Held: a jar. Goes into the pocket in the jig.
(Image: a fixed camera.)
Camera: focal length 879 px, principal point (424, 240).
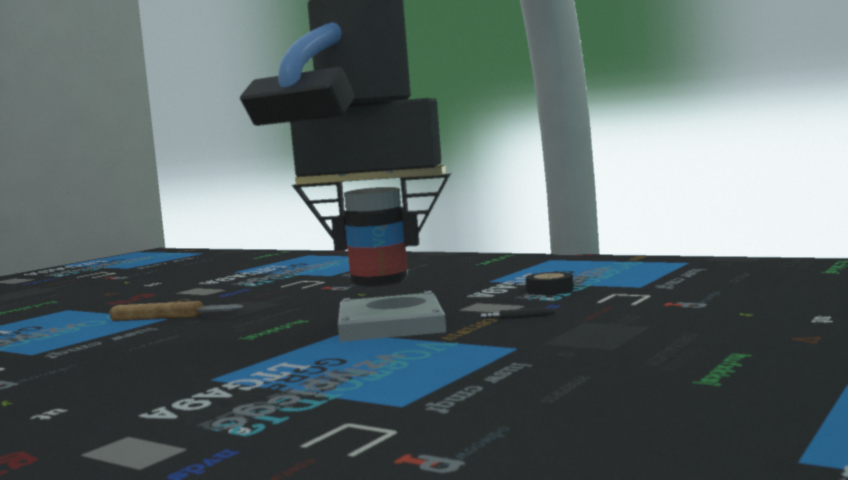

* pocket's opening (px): (396, 302)
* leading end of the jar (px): (379, 280)
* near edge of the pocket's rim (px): (396, 308)
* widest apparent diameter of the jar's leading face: 52 px
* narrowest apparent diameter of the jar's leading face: 11 px
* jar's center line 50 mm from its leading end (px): (373, 213)
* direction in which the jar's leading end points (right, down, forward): [0.07, 0.98, 0.17]
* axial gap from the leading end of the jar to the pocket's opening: 20.0 mm
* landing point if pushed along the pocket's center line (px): (381, 307)
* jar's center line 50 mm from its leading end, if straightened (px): (374, 213)

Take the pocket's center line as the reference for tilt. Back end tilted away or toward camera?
toward

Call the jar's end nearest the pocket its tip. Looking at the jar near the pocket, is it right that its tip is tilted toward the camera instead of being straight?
No

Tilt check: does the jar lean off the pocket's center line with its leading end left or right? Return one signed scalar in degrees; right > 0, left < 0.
0

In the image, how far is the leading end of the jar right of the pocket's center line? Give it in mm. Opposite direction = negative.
-10.9

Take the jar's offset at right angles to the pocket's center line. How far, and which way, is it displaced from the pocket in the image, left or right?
10.9 mm left

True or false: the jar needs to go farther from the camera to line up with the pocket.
True

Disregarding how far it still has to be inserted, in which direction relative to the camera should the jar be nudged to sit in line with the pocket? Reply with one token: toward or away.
away
